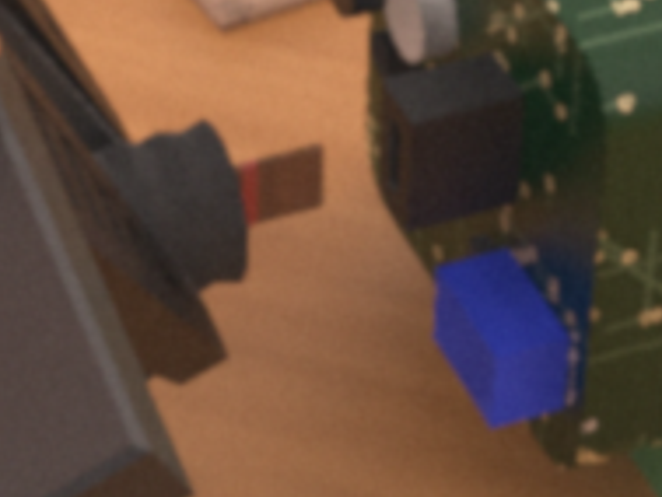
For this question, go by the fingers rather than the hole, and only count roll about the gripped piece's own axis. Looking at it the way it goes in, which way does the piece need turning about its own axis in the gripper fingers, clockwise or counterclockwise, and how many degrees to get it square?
11° clockwise
